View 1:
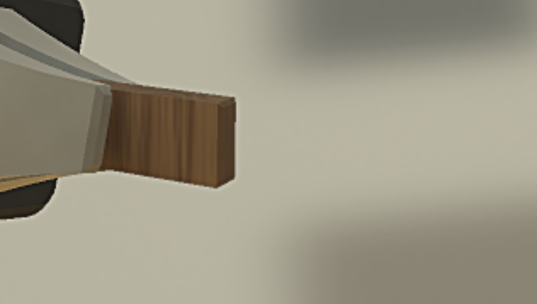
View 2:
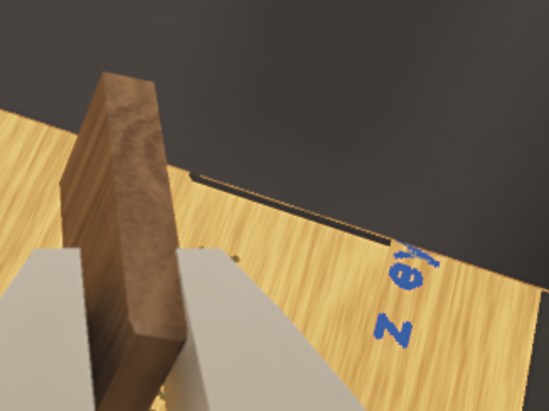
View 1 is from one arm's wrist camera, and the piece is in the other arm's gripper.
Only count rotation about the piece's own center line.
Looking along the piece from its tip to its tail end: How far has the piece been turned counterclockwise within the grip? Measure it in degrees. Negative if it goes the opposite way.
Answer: 15
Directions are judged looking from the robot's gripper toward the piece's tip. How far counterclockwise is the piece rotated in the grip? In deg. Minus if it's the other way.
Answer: -15
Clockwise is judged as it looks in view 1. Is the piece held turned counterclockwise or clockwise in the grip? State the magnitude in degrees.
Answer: counterclockwise, 15°
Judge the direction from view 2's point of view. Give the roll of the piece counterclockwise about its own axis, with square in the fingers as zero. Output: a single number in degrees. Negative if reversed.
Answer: -15
